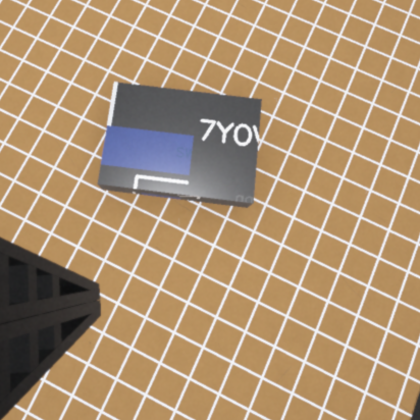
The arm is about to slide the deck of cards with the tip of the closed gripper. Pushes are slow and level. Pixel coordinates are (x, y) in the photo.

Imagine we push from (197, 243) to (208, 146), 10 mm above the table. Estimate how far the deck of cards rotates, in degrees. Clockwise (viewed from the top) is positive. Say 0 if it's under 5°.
-24
